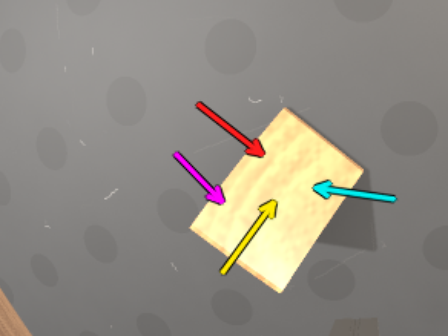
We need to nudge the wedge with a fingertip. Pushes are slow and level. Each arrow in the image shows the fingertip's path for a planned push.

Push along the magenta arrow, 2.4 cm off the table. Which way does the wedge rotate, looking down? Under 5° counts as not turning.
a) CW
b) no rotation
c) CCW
c
